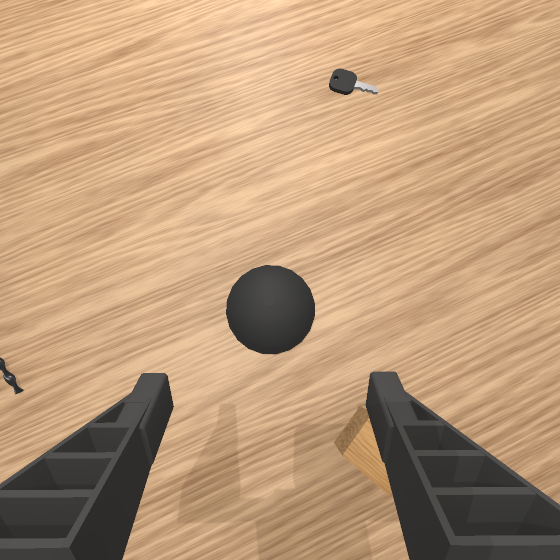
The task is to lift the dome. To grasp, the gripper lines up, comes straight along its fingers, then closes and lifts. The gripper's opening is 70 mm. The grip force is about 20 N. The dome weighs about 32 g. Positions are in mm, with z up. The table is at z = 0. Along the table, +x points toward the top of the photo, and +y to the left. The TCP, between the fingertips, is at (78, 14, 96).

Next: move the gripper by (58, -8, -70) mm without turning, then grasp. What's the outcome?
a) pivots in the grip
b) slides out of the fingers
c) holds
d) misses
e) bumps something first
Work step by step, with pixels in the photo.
Open fingertips: (229, 280) and (345, 279)
Their height above the table: 25 mm
Way in: clear.
The fingers overlap it by 11 mm from their tips.
They meet a corner or a slope.
That's too steep for friction to hold.
Answer: b

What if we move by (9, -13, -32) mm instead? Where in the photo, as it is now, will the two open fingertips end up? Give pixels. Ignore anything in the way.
(223, 364) and (377, 363)

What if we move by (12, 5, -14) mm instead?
(172, 357) and (345, 356)

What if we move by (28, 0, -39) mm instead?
(201, 325) and (344, 323)

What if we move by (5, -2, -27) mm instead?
(195, 373) and (355, 371)
